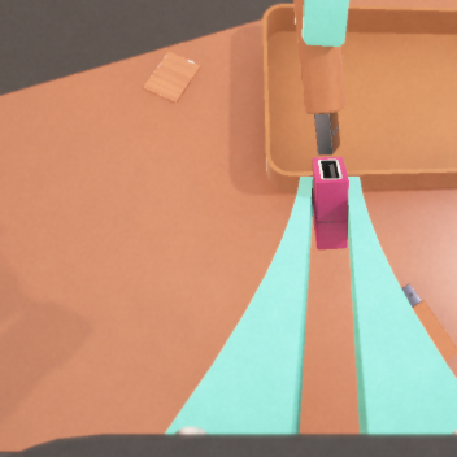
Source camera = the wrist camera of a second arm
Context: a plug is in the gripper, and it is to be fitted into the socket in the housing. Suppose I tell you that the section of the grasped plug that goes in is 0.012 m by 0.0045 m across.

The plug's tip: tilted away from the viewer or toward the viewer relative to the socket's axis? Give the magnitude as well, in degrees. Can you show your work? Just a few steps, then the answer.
Tip at [329, 150]
20 mm back along its center line: [323, 81]
If it were straight, that would be at [329, 83]
The difference has a component of 3.9 px away from the viewer
At about 1.01 px/mm, that's 3.9 / 1.01 = 3.9 mm
Its back end leans asin(3.9 / 20) = 11° that way, so its tip points toward the viewer
=> toward, 11 degrees

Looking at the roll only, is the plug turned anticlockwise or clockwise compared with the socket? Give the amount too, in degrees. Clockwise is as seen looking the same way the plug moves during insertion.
clockwise, 16 degrees

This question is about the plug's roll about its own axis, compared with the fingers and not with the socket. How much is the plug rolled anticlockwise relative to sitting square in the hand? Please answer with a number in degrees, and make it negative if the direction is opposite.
-20

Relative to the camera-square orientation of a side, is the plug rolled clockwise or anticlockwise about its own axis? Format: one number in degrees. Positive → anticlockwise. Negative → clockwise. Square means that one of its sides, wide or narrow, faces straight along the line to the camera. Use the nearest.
-13

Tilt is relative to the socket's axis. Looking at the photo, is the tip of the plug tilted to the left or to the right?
To the right.

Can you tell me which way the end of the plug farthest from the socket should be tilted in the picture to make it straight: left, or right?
Right

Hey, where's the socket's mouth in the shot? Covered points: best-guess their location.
[329, 169]

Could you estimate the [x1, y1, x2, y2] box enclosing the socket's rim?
[320, 160, 340, 178]

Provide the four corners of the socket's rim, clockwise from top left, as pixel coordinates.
[320, 160], [335, 160], [340, 178], [323, 178]

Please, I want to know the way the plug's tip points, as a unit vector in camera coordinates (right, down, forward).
[0.09, 0.95, 0.29]

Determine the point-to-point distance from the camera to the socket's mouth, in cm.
14.0 cm

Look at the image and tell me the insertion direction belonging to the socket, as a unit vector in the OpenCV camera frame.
[0.00, 0.88, 0.47]

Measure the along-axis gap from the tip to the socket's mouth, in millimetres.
6.3 mm

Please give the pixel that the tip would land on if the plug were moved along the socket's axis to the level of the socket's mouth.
[329, 169]

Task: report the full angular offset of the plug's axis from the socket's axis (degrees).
12 degrees
